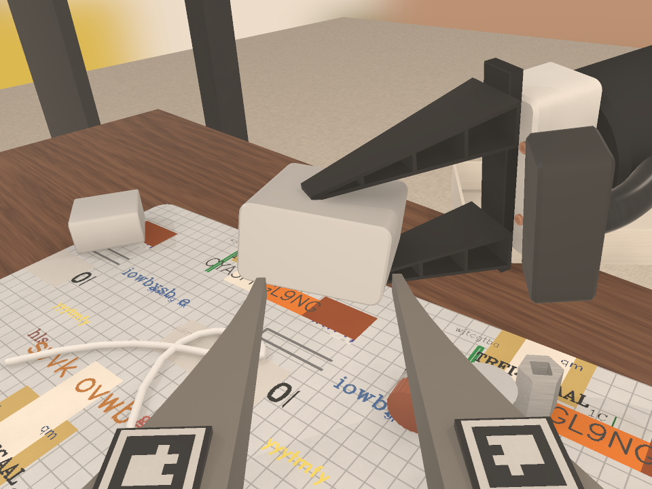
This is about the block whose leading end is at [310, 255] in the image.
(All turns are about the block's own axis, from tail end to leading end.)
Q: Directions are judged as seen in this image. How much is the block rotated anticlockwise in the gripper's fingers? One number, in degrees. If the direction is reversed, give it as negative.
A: -11
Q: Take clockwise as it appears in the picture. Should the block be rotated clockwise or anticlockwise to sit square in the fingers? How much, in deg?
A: Anticlockwise, 11°
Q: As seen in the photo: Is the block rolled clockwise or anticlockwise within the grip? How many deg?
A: Clockwise, 11°
